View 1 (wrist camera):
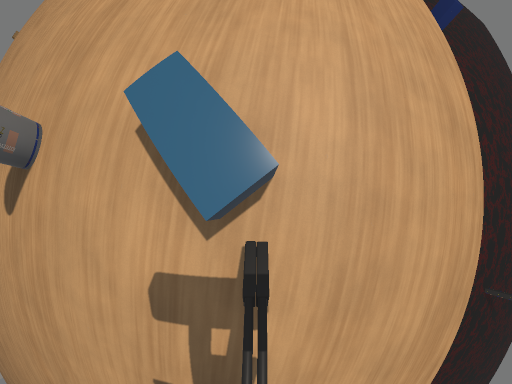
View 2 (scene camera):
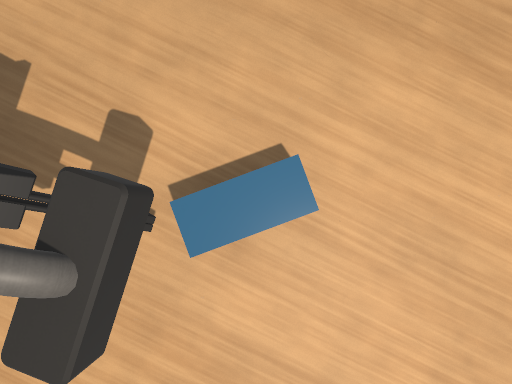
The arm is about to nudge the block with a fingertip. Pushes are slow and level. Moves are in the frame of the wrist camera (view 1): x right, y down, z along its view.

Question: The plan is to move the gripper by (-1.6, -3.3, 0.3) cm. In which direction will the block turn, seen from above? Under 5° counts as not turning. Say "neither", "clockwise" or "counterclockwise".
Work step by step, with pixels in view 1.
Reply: The push goes from (256, 249) to (227, 188).
In view 1, it goes mostly up.
The center of mass is at (195, 130). Projected to the push's height, it's at (200, 137).
The push's line passes through the center of mass.
Pushing up, through the center of mass, slides it with almost no turn.
Answer: neither
